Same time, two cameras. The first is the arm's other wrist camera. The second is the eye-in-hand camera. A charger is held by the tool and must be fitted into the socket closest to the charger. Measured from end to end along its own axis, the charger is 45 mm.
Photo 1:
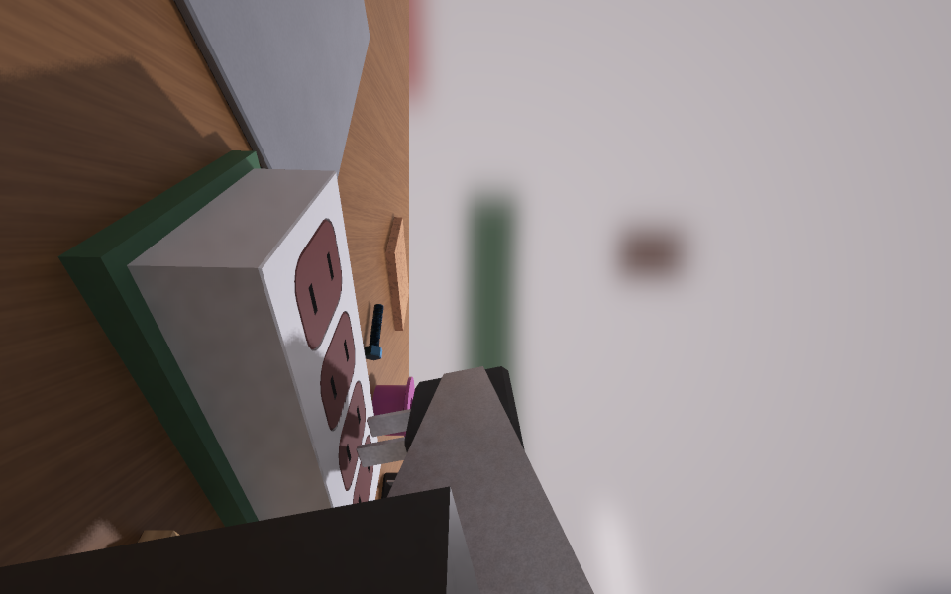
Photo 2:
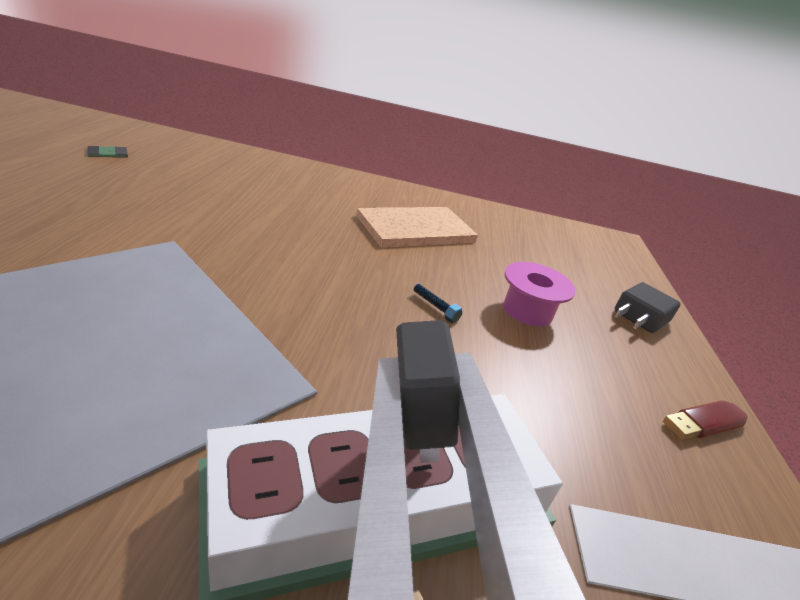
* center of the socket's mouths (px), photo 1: [353, 433]
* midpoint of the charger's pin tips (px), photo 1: [364, 441]
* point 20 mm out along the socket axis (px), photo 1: [425, 433]
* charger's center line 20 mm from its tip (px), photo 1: [432, 428]
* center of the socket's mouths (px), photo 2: [416, 452]
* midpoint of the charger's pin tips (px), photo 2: [427, 445]
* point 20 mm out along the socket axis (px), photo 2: [428, 412]
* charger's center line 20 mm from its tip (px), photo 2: [427, 405]
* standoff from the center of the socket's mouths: 2.5 mm
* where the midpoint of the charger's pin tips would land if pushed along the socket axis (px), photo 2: [426, 450]
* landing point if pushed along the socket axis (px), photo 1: [355, 441]
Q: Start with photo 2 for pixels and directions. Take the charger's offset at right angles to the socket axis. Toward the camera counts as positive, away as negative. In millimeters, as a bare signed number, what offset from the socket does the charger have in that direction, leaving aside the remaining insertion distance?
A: -2.5
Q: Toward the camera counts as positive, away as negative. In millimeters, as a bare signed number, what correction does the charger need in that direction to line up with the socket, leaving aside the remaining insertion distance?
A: 2.5
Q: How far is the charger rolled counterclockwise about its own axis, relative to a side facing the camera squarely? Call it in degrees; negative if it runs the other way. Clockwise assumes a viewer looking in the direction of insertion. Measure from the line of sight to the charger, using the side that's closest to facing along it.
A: 4
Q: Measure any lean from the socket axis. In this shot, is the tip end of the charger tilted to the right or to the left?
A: It's tilted to the right.
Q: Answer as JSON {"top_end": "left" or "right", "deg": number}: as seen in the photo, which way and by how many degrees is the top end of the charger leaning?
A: {"top_end": "left", "deg": 12}
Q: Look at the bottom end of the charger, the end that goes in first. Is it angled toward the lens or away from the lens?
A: away
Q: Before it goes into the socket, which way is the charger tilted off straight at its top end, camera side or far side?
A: Camera side
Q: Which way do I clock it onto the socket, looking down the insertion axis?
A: Counterclockwise
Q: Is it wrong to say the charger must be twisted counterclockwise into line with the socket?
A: No
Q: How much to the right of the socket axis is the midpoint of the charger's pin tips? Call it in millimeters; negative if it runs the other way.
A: 3.2
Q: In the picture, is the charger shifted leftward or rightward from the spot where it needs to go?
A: It's shifted rightward.
